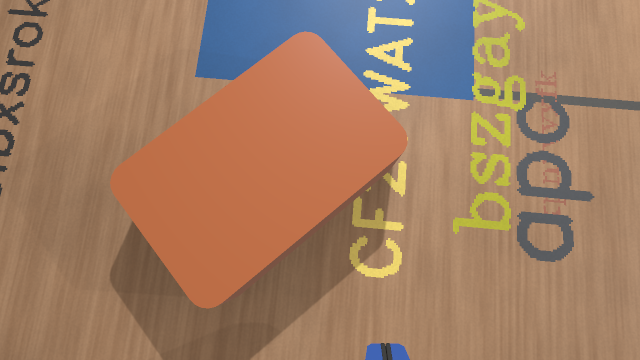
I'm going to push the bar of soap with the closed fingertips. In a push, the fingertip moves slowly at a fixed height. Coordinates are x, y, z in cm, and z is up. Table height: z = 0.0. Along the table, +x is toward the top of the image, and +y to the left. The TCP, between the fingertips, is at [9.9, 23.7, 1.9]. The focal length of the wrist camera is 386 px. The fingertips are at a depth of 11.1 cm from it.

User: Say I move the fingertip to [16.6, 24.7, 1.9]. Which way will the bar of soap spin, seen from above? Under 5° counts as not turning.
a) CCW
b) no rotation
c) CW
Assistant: a

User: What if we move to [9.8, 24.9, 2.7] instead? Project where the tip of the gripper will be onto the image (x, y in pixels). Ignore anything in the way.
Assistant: [345, 359]

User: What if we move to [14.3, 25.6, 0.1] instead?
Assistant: [318, 204]
